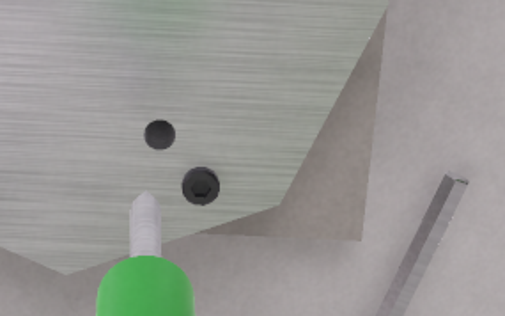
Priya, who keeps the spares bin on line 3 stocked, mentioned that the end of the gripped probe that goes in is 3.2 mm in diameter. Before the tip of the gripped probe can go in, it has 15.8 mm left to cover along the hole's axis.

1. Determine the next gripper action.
Shift the gripped probe 1.6 mm to the right and 0.9 mm toward the viewer. Then push it straight in.
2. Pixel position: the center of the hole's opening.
(159, 135)
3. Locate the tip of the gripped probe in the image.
(145, 192)
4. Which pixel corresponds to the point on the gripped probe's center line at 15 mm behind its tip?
(145, 247)
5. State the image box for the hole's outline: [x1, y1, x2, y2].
[143, 119, 175, 150]
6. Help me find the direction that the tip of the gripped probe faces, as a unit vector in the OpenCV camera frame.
[0.00, -0.47, 0.89]
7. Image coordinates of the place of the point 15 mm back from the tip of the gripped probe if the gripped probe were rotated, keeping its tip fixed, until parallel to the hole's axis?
(145, 247)
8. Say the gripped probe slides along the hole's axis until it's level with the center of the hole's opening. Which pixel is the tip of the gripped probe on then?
(145, 142)
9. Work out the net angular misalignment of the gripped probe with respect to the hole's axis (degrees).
0.0
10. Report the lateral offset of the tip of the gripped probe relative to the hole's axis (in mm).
1.8
